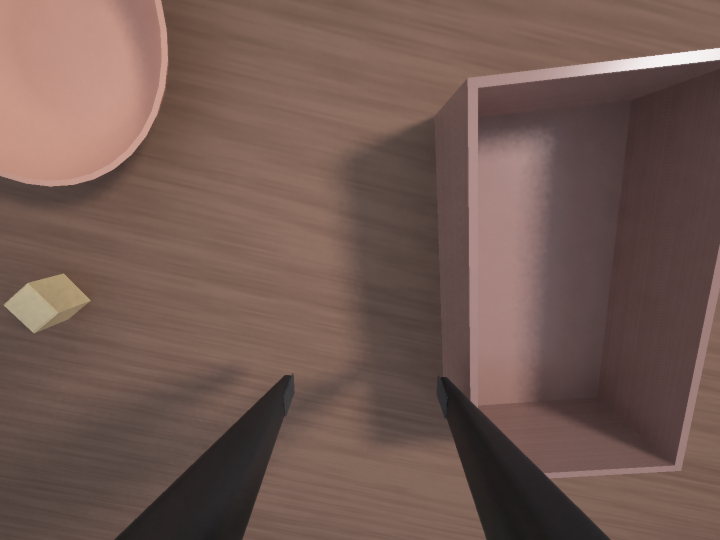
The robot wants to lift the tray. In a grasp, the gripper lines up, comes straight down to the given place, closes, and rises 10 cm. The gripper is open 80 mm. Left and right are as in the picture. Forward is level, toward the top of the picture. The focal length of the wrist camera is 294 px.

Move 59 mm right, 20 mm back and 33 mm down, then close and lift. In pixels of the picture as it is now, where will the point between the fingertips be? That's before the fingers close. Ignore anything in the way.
[451, 380]

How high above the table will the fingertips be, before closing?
17 mm

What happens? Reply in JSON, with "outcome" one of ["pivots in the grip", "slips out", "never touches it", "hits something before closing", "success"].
{"outcome": "success"}
